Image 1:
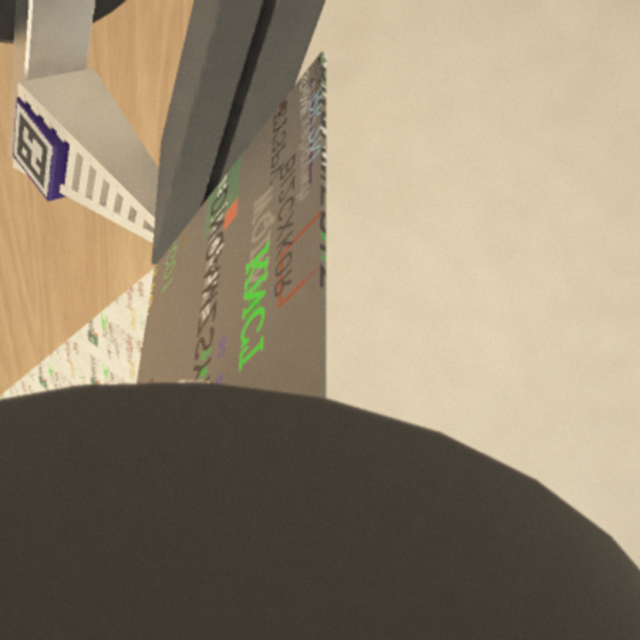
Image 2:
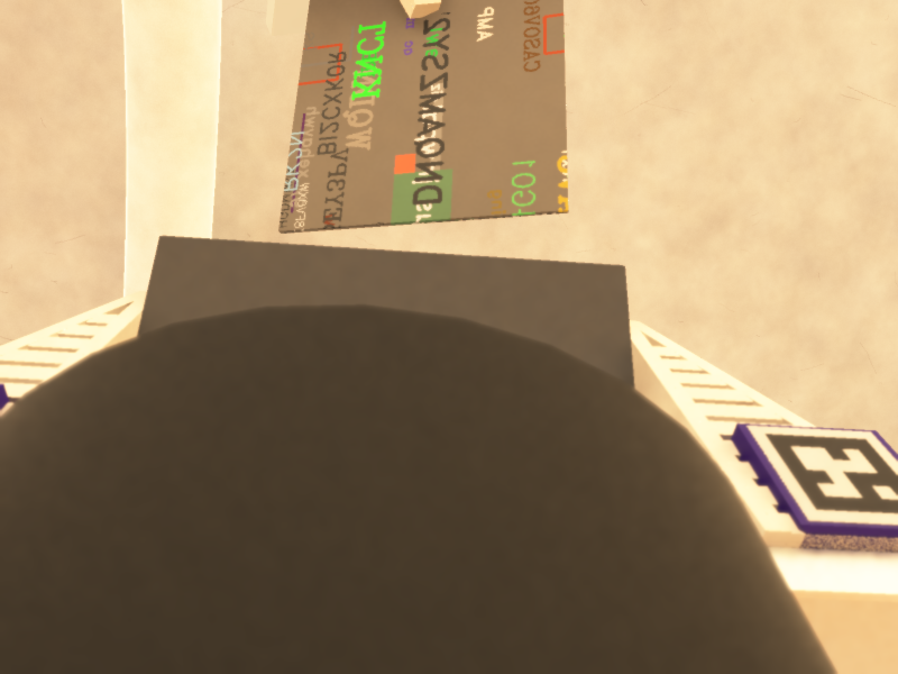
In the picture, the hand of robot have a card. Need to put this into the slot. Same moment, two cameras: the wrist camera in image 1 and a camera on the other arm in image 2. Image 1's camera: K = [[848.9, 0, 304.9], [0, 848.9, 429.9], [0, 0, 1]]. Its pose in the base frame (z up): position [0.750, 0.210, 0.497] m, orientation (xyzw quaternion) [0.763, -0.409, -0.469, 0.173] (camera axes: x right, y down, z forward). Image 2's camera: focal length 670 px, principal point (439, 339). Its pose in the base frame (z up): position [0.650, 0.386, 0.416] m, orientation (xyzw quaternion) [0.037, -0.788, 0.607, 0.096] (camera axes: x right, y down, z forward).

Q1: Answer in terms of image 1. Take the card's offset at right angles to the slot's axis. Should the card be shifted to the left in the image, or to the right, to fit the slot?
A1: It should be shifted to the right.

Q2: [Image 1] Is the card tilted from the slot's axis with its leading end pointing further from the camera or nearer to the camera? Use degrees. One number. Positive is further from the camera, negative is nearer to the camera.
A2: 1

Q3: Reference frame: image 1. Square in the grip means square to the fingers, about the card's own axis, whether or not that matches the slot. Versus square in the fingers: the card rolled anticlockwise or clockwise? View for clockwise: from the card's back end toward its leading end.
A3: Clockwise

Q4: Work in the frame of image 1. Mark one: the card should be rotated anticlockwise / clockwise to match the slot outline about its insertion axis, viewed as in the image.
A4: anticlockwise

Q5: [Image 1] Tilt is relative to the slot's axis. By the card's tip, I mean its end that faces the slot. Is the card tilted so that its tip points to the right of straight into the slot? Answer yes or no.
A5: yes

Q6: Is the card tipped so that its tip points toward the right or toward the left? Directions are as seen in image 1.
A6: Its tip points toward the right.

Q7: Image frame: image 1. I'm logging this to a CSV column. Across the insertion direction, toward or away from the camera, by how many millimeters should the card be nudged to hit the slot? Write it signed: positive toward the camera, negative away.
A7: 6.1

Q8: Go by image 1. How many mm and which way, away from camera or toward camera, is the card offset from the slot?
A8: 6.1 mm away from the camera.
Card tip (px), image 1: (229, 174)
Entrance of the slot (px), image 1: (238, 105)
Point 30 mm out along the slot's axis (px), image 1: (237, 233)
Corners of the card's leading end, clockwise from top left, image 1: (315, 57), (320, 60), (161, 265), (157, 263)
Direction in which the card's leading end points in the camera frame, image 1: [0.01, -0.83, 0.56]
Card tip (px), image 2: (416, 223)
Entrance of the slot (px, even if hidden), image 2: (378, 268)
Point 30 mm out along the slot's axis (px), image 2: (389, 130)
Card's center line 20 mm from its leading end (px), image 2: (422, 130)
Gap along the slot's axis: 9.8 mm
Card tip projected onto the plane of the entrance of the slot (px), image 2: (414, 271)
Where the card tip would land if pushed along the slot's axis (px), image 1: (229, 135)
